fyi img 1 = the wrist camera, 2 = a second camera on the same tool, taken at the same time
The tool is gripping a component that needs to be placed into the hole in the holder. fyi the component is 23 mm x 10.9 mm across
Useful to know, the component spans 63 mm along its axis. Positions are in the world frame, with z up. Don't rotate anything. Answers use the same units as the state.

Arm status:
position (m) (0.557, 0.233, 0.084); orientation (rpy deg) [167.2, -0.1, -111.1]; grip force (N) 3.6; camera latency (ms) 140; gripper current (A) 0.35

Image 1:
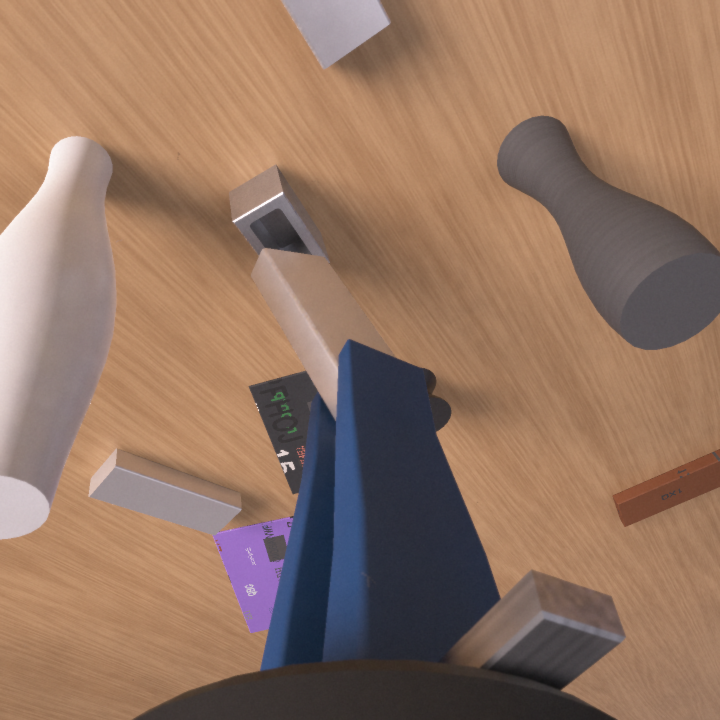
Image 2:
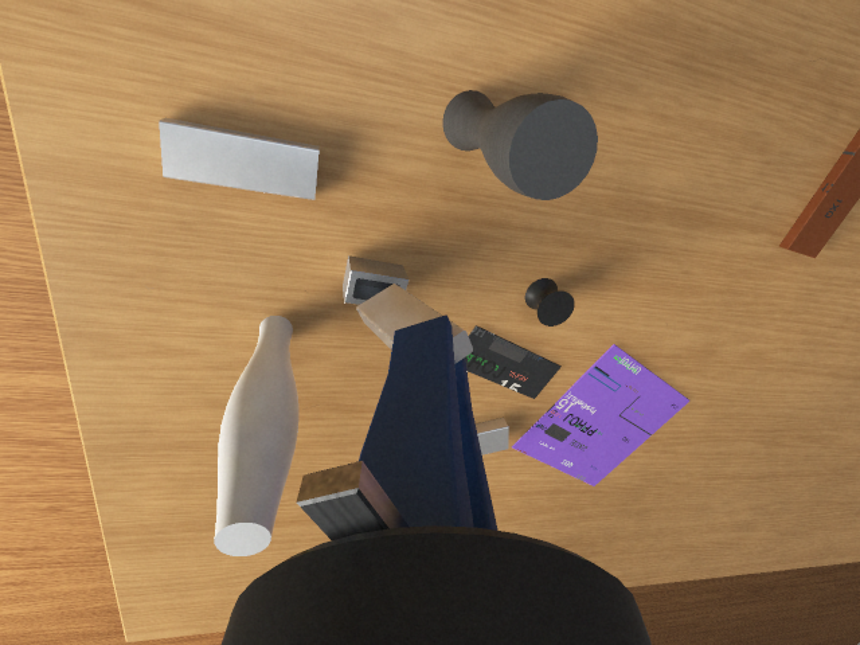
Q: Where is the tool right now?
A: (0.557, 0.233, 0.084)

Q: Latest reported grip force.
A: 3.6 N

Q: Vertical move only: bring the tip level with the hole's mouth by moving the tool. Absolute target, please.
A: (0.557, 0.233, 0.070)
